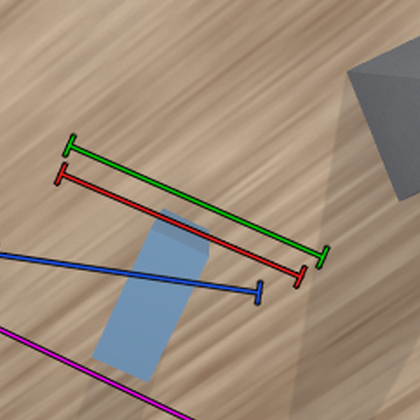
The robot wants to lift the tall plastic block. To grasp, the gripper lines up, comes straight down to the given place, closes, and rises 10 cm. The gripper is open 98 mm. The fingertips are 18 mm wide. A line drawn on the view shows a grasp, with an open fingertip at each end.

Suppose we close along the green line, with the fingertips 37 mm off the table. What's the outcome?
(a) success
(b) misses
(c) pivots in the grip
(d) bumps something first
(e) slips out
b
